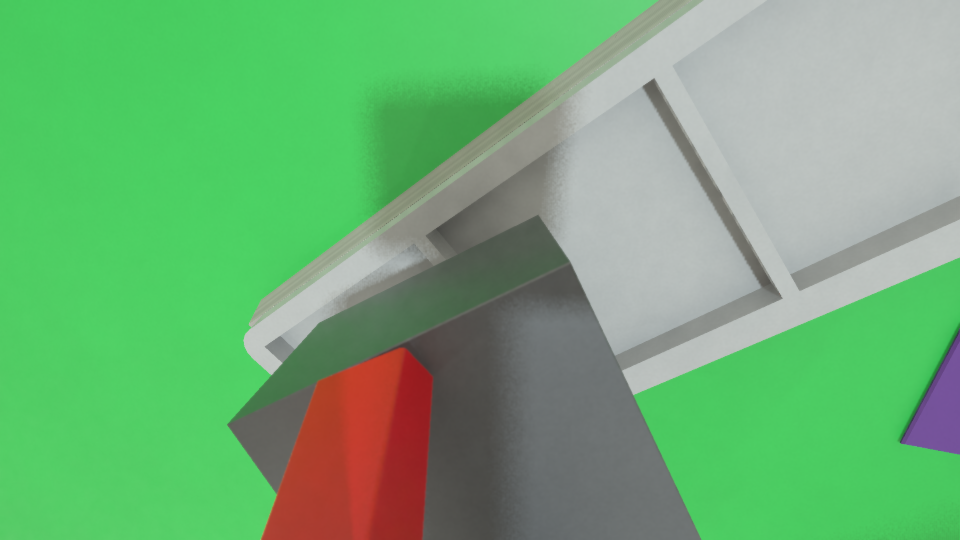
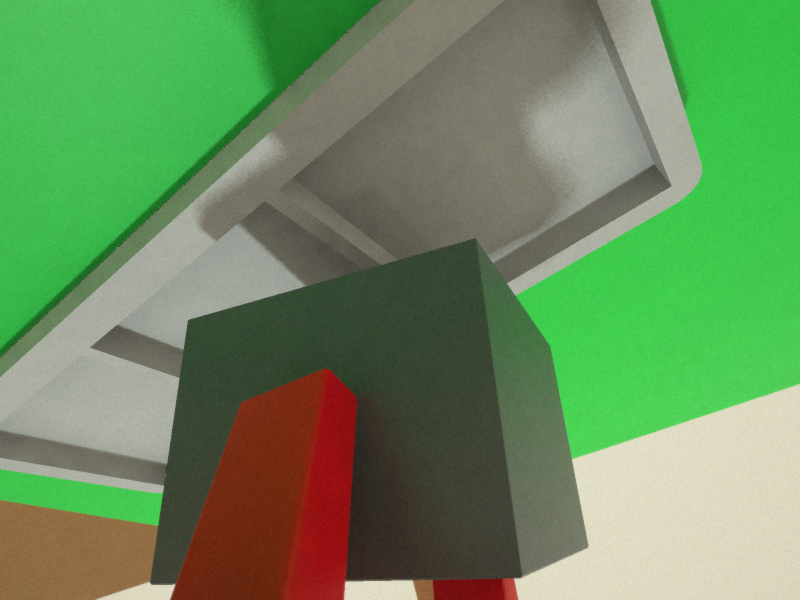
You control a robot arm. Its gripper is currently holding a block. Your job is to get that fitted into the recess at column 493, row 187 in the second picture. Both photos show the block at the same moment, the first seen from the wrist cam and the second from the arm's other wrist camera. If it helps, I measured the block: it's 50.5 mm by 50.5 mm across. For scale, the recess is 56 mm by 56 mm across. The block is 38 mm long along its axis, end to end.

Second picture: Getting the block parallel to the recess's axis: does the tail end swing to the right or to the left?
right
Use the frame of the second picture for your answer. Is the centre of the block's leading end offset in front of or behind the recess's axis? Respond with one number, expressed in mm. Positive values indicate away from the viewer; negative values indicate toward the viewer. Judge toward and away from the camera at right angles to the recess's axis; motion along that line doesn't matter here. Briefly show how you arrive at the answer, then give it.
The second picture: leading end at [391, 333], recess at [493, 187]
The first picture: leading end at [481, 371], recess at [405, 373]
Let g be the gap along the axis, d the offset away from the second picture's camera, and s the offset to the right in the second picture
s ≈ -26.9 mm
In the second picture it looks 15.9 mm out along the axis: 0.69 g + 0.71 d + 0.15 s = 15.9
In the first picture it looks -6.1 mm out along the axis: 0.7 g - 0.58 d + 0.43 s = -6.1
Solving: g = 17.2 mm, d = 11.3 mm
Final answer: 11.3
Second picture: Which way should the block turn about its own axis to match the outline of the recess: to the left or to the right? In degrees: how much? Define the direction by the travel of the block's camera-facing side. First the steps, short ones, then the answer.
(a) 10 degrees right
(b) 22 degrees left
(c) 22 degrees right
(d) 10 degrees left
Across its leading end, its midline runs from [283, 357] to [522, 304]
Matched to the recess, that would run from [297, 362] to [513, 295]
So it's rolled about 10° to the right
Final answer: d
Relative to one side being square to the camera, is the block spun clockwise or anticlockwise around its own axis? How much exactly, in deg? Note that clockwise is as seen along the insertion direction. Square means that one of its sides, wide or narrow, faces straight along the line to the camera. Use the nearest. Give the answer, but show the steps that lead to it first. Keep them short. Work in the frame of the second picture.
Across its leading end, its midline runs from [283, 357] to [522, 304]
Square to the camera, that would run from [257, 340] to [522, 327]
So it's rolled about 26° anticlockwise
Final answer: 26 degrees anticlockwise
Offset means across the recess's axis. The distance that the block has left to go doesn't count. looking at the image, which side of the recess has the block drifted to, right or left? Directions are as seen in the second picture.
left
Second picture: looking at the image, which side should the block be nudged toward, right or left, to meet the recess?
right
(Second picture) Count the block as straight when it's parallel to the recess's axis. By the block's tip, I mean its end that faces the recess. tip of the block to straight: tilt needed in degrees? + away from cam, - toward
+12°
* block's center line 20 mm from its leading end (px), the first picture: [480, 423]
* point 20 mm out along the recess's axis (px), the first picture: [382, 430]
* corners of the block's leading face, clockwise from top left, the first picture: [319, 322], [538, 214], [635, 418], [433, 504]
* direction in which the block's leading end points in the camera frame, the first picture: [0.01, -0.26, 0.97]
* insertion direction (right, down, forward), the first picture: [0.14, -0.48, 0.86]
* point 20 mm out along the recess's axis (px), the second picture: [529, 263]
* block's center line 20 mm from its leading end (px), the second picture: [396, 442]
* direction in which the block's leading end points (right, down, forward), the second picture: [-0.05, -0.90, 0.43]
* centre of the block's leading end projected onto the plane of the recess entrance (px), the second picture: [377, 268]
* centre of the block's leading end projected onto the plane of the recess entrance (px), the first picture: [490, 325]
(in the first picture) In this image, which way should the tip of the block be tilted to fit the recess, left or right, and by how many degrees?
Right, 3 degrees
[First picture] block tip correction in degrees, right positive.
3
